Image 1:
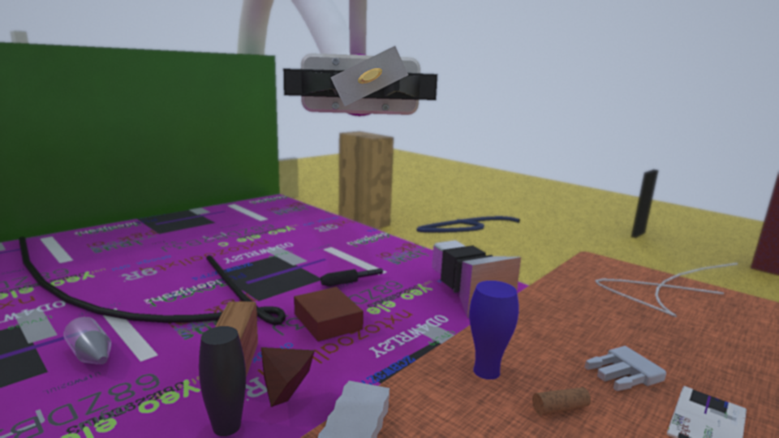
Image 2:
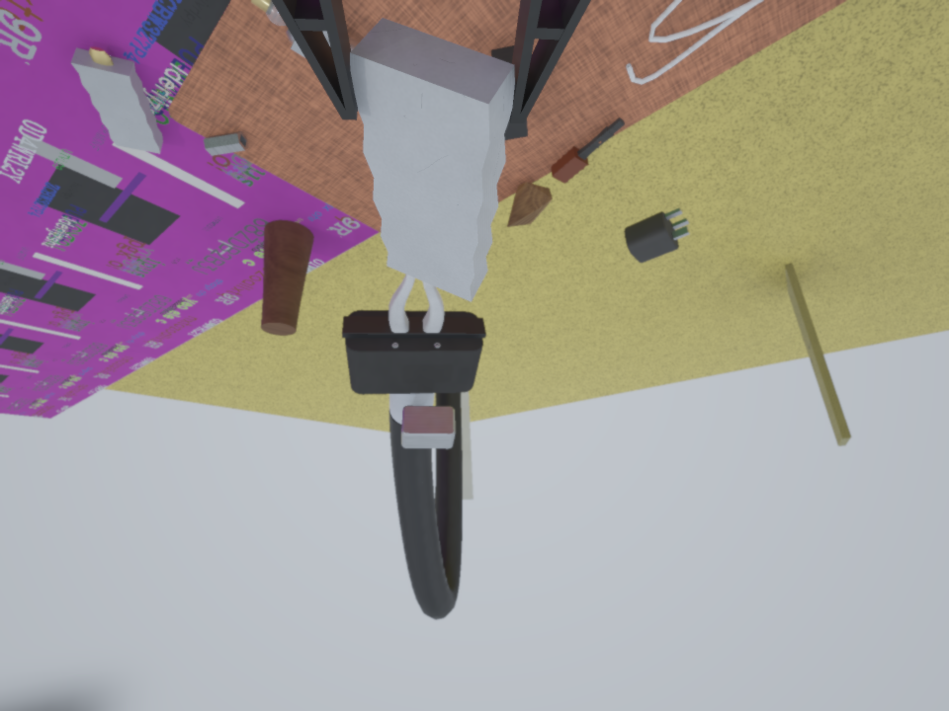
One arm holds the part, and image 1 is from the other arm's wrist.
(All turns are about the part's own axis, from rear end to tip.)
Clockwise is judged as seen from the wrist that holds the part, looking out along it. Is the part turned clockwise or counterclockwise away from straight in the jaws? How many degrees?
clockwise, 27°
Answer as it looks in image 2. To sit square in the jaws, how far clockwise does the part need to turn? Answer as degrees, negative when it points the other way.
-27
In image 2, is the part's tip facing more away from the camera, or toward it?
away
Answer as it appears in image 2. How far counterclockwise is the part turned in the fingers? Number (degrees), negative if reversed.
-27
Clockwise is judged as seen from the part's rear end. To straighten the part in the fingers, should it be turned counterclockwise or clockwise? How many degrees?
counterclockwise, 27°
